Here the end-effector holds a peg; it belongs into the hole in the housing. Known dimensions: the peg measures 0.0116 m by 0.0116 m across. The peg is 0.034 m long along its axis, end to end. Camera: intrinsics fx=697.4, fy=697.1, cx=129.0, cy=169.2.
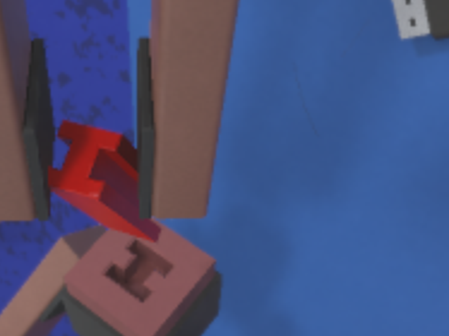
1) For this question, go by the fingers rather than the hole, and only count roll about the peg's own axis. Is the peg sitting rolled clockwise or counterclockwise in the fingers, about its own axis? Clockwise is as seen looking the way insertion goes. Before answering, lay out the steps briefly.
Across its tip, its midline runs from (131, 235) to (150, 183)
Square in the fingers, that would run from (141, 236) to (140, 182)
So it's rolled about 22° clockwise
So: Clockwise
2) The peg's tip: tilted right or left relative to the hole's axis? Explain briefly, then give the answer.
Tip at (141, 209)
30 mm back along its center line: (87, 164)
If it were straight, that would be at (132, 120)
The difference has a component of 48.9 px left
At about 5.83 px/mm, that's 48.9 / 5.83 = 8.4 mm
Its back end leans asin(8.4 / 30) = 16° that way, so its tip points right
So: Right
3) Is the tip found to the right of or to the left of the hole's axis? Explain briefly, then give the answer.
Tip at (141, 209), hole at (139, 268)
Gap along the axis ≈ 27.3 mm
Pushed straight in, it lands at (146, 267)
Its miss has a component of 7.4 px right
Scale that way ≈ 4.15 px/mm
Offset = 7.4 / 4.15 = 1.8 mm
So: Right
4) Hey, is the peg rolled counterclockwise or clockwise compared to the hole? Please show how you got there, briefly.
Across its tip, its midline runs from (131, 235) to (150, 183)
Matched to the hole, that would run from (125, 232) to (156, 186)
So it's rolled about 16° counterclockwise
So: Counterclockwise
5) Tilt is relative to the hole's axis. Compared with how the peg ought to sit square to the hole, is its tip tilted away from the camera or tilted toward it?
Away from the camera
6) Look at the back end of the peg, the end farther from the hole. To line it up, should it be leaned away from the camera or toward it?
Away
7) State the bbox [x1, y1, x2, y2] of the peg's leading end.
[109, 177, 173, 242]
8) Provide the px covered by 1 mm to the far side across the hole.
3.8
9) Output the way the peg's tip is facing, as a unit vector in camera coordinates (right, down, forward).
[0.32, 0.30, 0.90]
